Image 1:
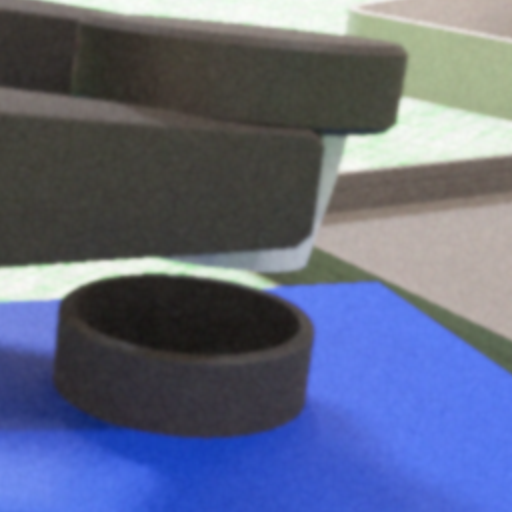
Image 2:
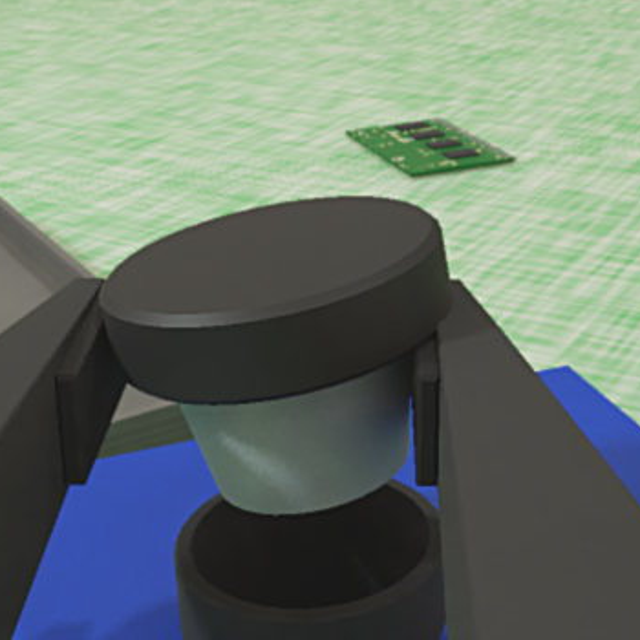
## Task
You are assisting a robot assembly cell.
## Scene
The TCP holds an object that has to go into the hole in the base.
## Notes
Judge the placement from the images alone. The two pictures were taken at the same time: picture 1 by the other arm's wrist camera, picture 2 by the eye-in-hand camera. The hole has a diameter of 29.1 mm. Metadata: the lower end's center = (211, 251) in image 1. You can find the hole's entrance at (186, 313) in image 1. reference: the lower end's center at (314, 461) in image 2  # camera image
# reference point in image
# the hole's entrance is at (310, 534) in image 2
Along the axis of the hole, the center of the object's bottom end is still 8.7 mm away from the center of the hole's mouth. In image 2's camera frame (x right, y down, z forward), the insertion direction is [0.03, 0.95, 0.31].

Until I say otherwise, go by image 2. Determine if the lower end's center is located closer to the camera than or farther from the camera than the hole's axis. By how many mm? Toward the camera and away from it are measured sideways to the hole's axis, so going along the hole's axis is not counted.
Farther, 2.2 mm
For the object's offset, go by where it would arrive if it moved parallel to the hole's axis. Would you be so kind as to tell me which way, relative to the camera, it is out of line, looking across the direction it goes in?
Away from the camera
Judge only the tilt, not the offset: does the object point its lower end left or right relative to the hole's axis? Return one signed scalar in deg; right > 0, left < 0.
8
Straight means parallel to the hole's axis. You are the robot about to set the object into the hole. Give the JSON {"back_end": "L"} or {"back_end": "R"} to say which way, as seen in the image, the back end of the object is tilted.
{"back_end": "L"}
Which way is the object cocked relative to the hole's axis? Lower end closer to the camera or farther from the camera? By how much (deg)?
Closer, 3 deg
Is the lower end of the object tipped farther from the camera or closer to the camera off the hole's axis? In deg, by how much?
Closer, 3 deg
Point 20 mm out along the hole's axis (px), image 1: (203, 162)
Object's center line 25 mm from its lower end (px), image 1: (239, 50)
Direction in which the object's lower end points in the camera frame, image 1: [-0.09, 0.95, 0.29]
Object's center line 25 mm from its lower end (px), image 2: (273, 269)
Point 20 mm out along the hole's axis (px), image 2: (302, 386)
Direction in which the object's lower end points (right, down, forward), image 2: [0.17, 0.95, 0.28]
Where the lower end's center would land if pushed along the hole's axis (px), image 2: (317, 524)
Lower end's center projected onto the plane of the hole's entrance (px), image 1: (204, 316)
